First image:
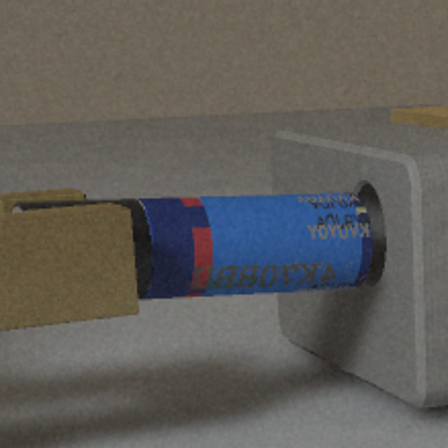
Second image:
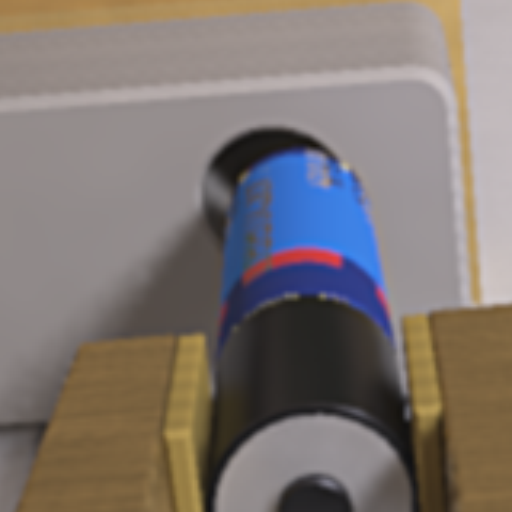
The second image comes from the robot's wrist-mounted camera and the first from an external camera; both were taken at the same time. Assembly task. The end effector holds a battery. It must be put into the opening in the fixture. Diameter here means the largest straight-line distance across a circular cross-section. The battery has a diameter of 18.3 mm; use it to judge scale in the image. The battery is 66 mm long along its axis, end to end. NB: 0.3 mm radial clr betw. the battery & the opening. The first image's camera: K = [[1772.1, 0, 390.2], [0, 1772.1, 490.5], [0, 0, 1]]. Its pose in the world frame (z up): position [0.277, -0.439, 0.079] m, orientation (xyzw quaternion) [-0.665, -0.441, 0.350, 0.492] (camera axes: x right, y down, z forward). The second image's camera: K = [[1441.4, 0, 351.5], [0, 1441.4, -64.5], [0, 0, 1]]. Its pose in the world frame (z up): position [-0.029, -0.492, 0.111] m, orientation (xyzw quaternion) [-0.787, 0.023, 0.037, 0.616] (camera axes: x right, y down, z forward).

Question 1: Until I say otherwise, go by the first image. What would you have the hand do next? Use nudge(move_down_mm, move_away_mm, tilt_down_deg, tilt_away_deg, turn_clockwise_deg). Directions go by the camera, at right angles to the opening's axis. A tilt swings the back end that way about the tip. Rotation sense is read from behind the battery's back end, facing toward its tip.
nudge(-1.2, 3.4, 2, 4, 0)
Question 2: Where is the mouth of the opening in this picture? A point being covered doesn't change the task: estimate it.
[367, 233]
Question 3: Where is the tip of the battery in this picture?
[353, 241]
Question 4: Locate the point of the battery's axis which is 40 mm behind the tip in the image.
[154, 248]
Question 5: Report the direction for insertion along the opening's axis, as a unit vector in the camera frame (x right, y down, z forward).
[0.93, -0.13, 0.35]
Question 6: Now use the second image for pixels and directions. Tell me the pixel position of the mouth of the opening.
[272, 199]
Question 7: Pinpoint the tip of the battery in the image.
[299, 216]
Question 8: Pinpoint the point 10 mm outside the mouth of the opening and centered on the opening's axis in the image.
[267, 233]
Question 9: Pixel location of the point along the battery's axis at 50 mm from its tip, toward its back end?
[309, 415]
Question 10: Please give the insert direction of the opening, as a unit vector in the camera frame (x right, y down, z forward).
[0.01, -0.24, 0.97]
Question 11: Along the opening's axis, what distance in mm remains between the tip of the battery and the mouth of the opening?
4.1 mm
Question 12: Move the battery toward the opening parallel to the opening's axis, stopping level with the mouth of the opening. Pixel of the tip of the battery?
[300, 202]
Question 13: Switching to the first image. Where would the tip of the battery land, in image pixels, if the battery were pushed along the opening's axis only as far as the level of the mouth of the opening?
[373, 239]
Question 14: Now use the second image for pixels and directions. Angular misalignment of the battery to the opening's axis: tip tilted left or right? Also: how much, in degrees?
left, 3°
